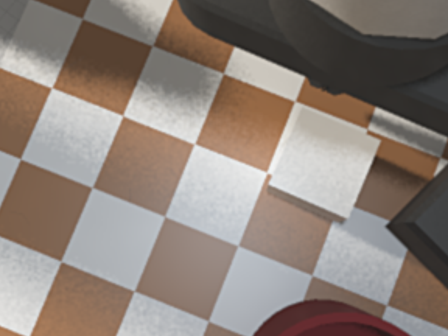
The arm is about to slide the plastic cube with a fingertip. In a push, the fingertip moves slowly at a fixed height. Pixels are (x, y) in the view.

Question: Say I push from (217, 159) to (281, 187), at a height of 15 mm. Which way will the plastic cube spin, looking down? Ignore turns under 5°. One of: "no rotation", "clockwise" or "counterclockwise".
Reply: counterclockwise
